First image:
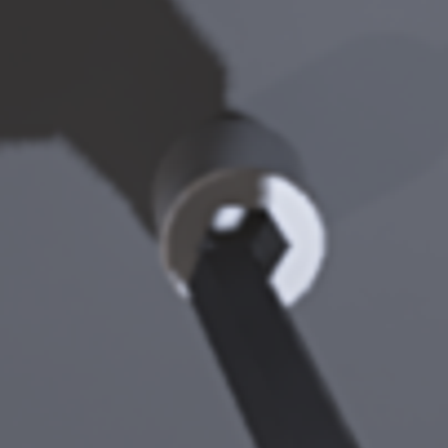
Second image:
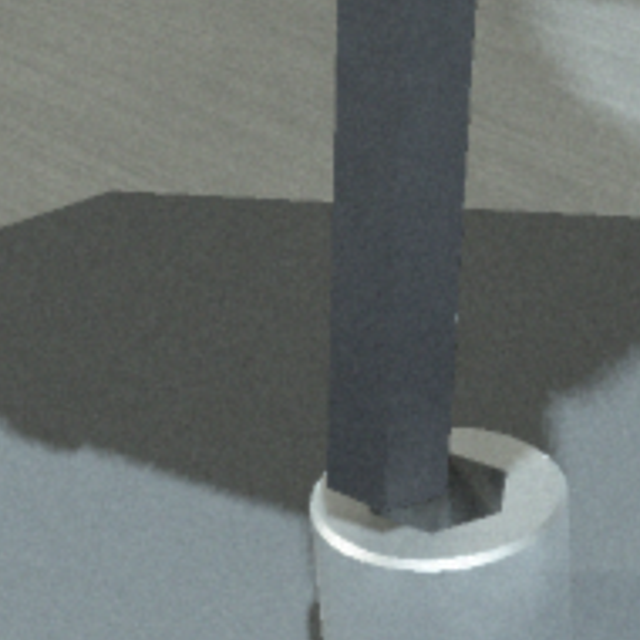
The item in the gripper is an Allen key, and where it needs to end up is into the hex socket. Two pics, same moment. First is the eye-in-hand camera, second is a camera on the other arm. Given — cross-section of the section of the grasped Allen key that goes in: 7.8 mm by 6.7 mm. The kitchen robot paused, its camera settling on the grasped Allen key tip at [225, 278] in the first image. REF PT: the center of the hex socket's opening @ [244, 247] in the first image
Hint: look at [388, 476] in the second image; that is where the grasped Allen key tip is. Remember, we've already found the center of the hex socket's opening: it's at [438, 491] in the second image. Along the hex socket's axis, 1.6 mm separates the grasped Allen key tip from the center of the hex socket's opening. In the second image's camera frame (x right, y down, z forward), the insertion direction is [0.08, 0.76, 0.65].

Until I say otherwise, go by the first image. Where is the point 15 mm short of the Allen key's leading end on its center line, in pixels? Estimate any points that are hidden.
[267, 365]
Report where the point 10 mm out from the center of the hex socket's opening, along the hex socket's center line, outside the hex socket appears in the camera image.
[257, 302]
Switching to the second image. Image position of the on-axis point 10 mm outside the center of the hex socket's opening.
[428, 336]
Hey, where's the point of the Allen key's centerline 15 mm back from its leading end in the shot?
[397, 247]
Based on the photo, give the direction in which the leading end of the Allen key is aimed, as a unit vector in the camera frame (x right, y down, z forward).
[-0.01, 0.70, 0.72]
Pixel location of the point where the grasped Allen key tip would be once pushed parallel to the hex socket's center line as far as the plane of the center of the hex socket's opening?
[390, 500]
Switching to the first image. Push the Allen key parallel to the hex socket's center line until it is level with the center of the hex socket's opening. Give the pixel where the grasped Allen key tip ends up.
[223, 270]
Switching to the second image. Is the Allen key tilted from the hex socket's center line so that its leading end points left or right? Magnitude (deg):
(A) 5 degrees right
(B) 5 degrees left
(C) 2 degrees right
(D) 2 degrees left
B
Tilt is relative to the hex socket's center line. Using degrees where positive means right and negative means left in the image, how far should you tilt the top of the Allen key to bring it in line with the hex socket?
-5°
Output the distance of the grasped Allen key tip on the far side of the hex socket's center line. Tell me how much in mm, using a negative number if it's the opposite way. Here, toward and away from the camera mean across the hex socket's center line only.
-0.5
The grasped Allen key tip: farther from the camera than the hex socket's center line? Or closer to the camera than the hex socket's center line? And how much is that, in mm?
0.5 mm closer
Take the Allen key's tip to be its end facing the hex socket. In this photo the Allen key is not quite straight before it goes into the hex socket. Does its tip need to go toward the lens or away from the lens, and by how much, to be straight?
Toward the lens, 5°
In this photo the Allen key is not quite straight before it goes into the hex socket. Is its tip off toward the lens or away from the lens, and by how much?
Away from the lens, 5°
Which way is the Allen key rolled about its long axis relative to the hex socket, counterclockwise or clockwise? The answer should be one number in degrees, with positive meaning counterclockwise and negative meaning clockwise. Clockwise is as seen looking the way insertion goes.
3
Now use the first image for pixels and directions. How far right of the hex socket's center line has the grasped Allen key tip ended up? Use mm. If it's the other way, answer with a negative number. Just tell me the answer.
-2.2
